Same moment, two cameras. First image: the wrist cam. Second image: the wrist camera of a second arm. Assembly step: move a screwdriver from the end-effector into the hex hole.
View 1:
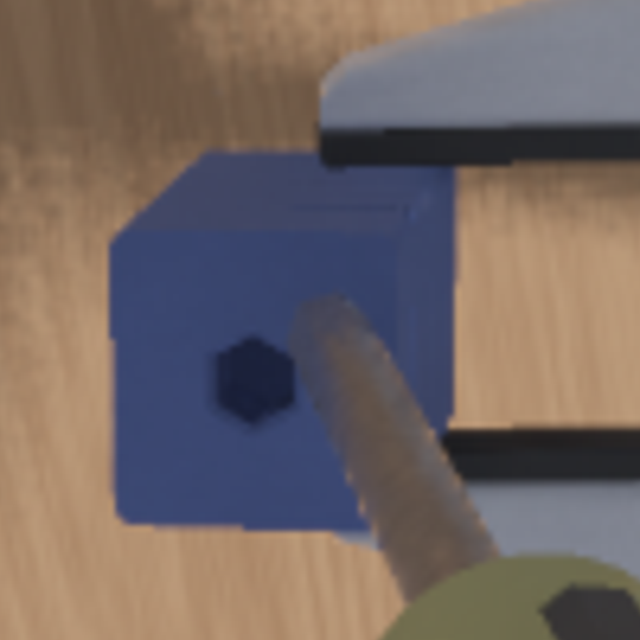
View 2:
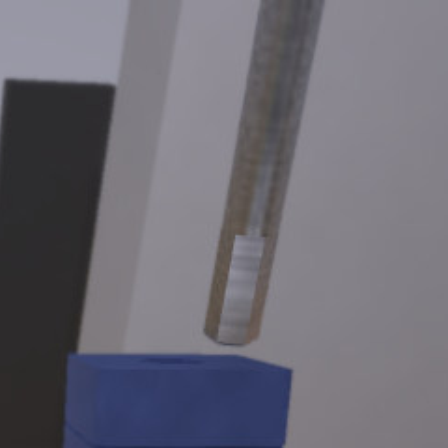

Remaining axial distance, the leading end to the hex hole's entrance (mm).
3 mm

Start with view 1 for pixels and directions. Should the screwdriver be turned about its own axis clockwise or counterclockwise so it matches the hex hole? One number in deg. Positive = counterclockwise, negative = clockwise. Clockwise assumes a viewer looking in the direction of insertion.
16

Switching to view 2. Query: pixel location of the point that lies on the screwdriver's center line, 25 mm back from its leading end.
(285, 39)

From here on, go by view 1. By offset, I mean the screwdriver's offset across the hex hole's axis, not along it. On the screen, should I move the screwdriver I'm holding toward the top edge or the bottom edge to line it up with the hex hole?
bottom

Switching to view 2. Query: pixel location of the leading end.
(229, 338)

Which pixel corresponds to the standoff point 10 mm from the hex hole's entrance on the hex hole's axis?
(180, 254)

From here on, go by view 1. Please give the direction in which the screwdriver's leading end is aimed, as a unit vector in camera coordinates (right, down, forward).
[0.00, -0.42, 0.91]

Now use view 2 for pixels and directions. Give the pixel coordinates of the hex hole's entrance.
(172, 361)

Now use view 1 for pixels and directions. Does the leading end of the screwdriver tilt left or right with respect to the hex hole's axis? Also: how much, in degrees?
Left, 17°

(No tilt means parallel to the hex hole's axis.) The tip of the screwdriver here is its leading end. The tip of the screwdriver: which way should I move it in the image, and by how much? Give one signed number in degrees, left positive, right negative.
-17°

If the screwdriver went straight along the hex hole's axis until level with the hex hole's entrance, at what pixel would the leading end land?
(334, 320)

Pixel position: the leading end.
(326, 331)

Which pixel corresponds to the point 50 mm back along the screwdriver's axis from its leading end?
(456, 585)

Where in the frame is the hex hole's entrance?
(251, 382)

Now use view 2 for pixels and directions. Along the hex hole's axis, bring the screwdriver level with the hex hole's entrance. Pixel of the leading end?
(227, 366)

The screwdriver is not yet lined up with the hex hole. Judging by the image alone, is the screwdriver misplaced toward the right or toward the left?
Toward the right
